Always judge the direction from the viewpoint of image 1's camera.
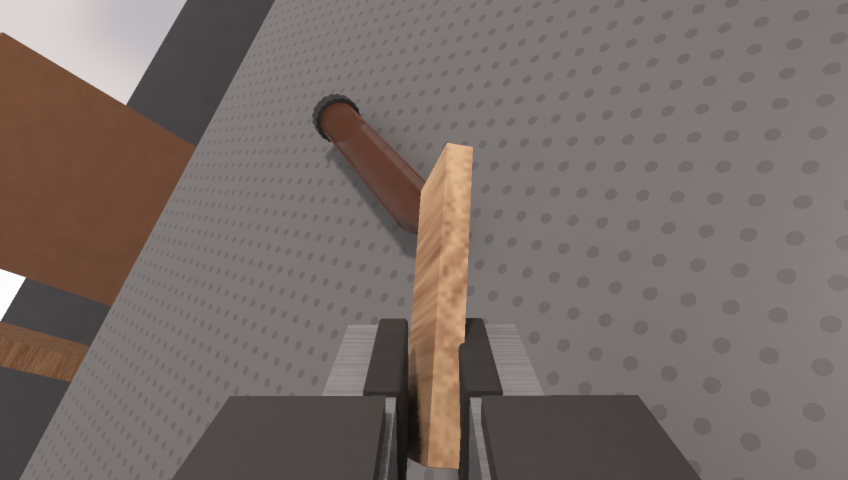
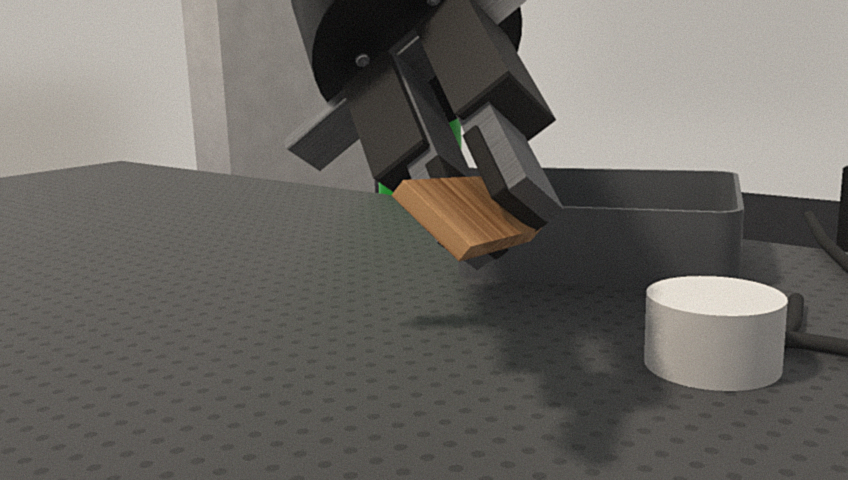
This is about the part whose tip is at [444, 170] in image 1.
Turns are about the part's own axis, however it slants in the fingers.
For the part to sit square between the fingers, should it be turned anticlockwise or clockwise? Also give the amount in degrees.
12.8° anticlockwise
